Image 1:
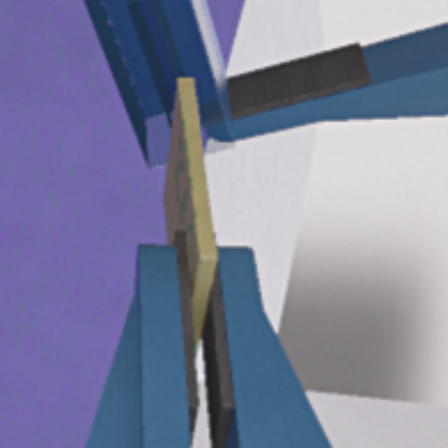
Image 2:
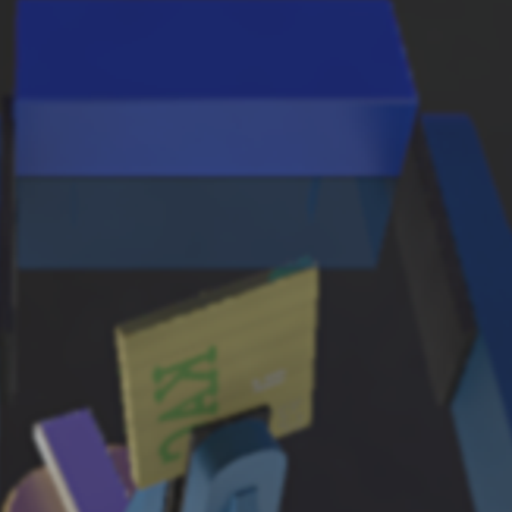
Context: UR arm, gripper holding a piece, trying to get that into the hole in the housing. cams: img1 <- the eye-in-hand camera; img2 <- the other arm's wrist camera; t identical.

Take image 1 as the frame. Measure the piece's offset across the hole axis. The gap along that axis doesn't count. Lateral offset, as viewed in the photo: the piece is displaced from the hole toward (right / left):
Right

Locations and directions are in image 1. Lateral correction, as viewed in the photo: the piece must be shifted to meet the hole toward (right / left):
Left

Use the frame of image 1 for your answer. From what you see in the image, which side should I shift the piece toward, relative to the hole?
The left

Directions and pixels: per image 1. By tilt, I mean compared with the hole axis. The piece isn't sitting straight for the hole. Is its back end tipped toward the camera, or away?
Away

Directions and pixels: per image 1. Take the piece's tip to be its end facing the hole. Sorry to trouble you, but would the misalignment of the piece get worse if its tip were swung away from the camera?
No

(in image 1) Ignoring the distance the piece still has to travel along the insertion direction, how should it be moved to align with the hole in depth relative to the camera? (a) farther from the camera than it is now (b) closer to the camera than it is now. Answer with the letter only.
b

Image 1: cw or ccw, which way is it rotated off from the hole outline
cw
